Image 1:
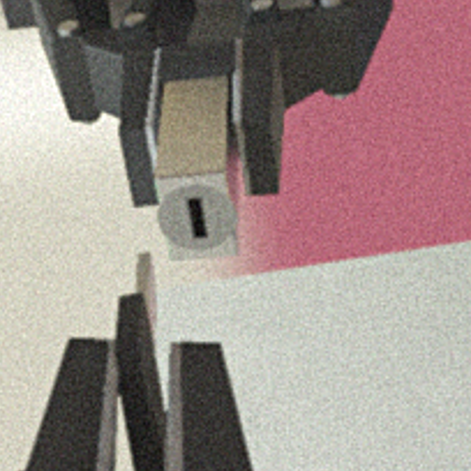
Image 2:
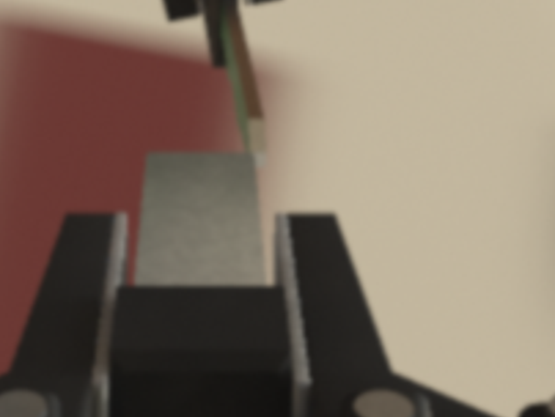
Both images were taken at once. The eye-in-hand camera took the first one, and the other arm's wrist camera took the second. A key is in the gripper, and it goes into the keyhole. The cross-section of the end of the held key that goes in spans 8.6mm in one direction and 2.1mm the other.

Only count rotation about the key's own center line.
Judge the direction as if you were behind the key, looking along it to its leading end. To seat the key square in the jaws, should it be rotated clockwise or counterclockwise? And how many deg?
clockwise, 11°
